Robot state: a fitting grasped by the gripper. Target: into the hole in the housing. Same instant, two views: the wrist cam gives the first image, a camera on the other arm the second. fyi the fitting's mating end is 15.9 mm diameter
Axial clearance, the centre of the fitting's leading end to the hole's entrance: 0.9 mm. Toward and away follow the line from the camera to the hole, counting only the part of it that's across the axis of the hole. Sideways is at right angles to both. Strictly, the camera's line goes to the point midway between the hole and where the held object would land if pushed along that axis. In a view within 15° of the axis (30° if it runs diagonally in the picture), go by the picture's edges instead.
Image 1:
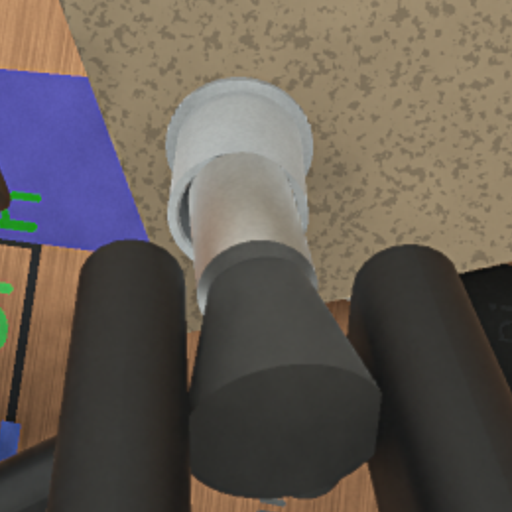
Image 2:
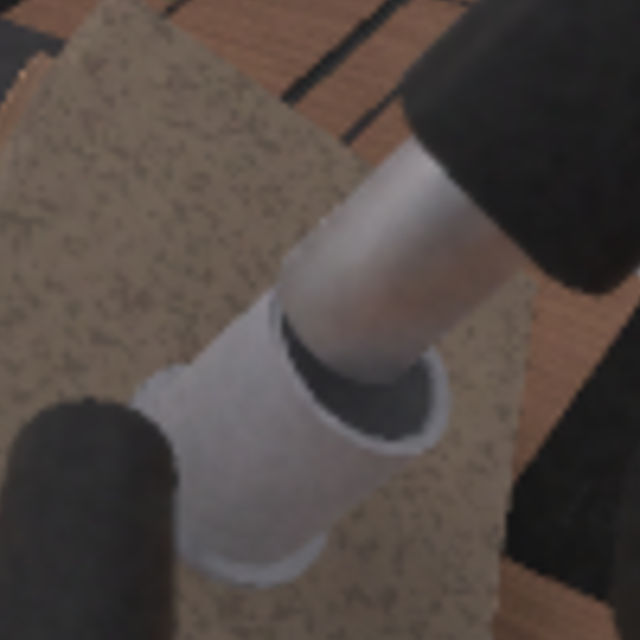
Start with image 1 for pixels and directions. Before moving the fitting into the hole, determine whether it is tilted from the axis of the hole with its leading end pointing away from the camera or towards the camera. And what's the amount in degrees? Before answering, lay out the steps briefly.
Leading end at (239, 196)
50 mm back along its center line: (282, 423)
If it were straight, that would be at (235, 421)
The difference has a component of 1.1 px away from the camera
At about 7.26 px/mm, that's 1.1 / 7.26 = 0.2 mm
Its rear end leans asin(0.2 / 50) = 0° that way
Answer: 0°
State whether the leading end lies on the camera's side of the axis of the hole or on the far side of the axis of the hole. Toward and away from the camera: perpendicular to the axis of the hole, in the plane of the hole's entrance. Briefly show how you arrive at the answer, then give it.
Image 1: leading end at (239, 196), hole at (237, 215)
Image 2: leading end at (339, 319), hole at (361, 355)
Let g be the gap along the axis, d the offset away from image 1's camera, and s the offset to the right in image 1
s ≈ 0.3 mm
In image 1 it looks -3.0 mm out along the axis: 0.51 g + 0.86 d = -3.0
In image 2 it looks 0.7 mm out along the axis: 0.79 g + 0.06 d + 0.61 s = 0.7
Solving: g = 1.0 mm, d = -4.1 mm
Answer: camera's side
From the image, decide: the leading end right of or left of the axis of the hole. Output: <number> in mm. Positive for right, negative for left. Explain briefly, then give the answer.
Leading end at (239, 196), hole at (237, 215)
Gap along the axis ≈ 0.9 mm
Pushed straight in, it lands at (240, 193)
Its miss has a component of 2.0 px right
Scale that way ≈ 6.5 px/mm
Offset = 2.0 / 6.5 = 0.3 mm
Answer: 0.3
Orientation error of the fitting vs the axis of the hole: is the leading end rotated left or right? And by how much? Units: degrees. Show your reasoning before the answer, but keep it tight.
Leading end at (239, 196)
50 mm back along its center line: (282, 423)
If it were straight, that would be at (235, 421)
The difference has a component of 46.3 px right
At about 9.2 px/mm, that's 46.3 / 9.2 = 5.0 mm
Its rear end leans asin(5.0 / 50) = 6° that way, so its leading end points left
Answer: 6° left
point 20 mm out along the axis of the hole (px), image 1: (235, 290)
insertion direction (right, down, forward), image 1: [0.08, -0.39, 0.92]
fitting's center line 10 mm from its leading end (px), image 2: (405, 258)
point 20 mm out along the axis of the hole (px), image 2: (492, 240)
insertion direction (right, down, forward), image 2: [-0.54, 0.59, 0.59]
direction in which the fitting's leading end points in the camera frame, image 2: [-0.59, 0.63, 0.51]
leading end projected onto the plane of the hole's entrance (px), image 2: (333, 324)
